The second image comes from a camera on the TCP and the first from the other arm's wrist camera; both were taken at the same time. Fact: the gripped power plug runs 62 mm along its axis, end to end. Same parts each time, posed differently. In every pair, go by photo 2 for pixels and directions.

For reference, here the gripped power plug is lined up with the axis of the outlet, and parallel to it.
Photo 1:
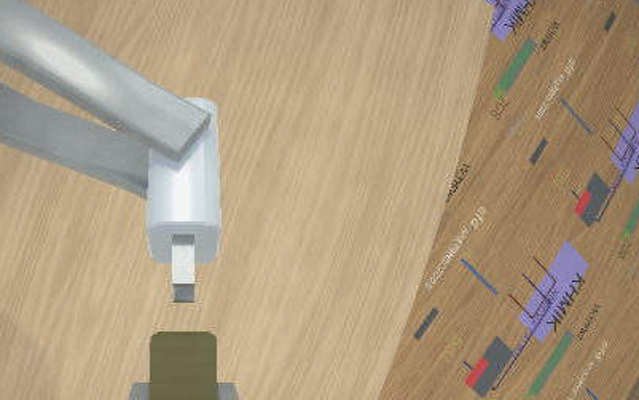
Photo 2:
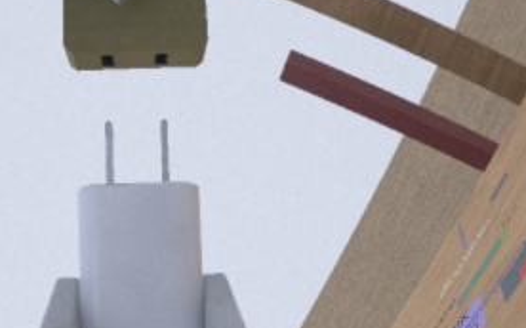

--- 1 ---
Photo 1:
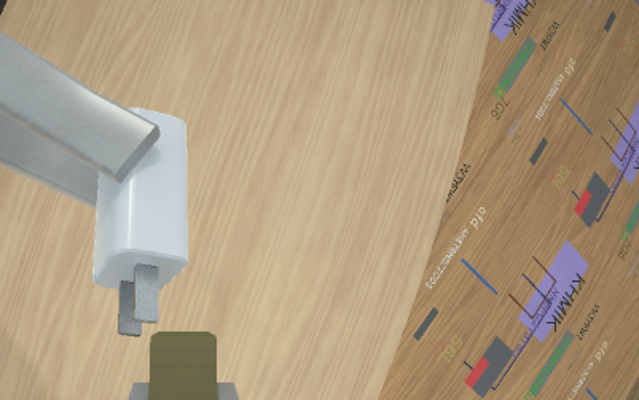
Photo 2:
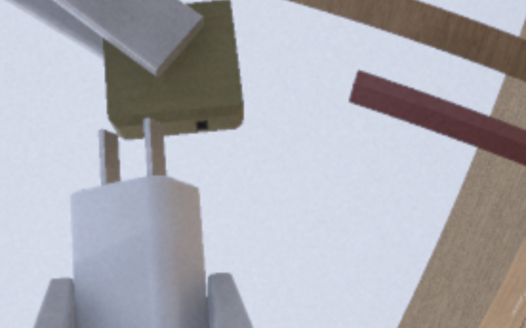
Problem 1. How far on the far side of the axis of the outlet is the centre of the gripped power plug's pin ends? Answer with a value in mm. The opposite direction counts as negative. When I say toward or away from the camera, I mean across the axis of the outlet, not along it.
-11
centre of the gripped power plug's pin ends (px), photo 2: [130, 126]
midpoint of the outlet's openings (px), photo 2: [177, 128]
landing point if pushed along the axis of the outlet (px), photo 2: [129, 118]
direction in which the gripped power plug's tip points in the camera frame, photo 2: [-0.06, -0.98, 0.17]

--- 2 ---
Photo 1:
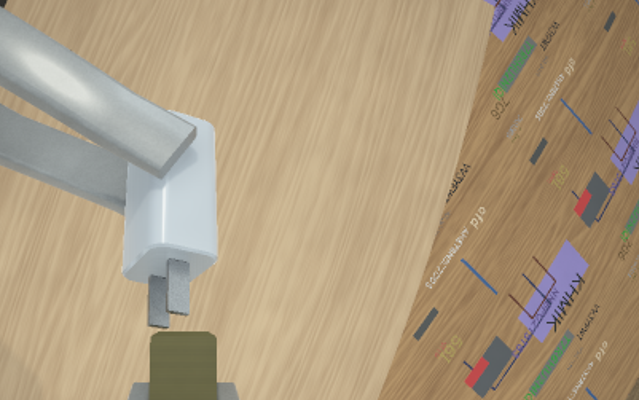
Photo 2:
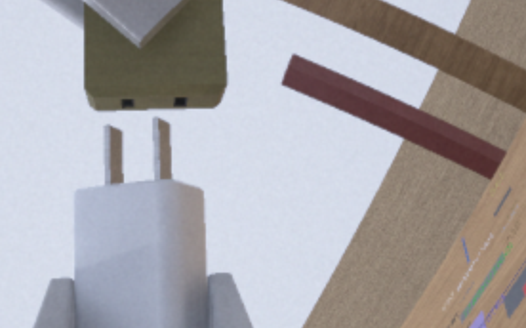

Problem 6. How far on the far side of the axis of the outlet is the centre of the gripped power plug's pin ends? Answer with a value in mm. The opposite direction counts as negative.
-4
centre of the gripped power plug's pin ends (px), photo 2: [136, 123]
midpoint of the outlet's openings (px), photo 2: [154, 102]
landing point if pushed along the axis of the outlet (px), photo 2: [136, 98]
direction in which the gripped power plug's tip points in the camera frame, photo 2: [-0.03, -0.99, 0.12]

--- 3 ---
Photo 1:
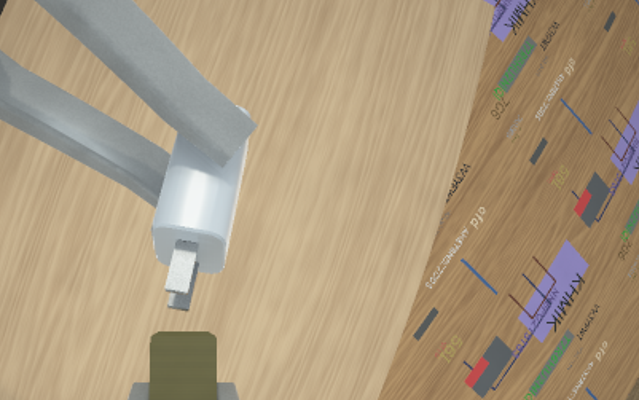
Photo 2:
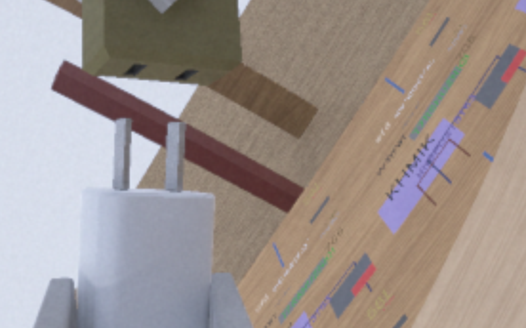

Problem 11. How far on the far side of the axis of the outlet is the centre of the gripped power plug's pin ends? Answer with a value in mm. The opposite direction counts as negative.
-3
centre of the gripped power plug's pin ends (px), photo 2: [150, 120]
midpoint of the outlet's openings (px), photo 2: [160, 72]
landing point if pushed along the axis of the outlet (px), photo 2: [148, 68]
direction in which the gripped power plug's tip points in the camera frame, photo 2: [0.04, -1.00, -0.08]
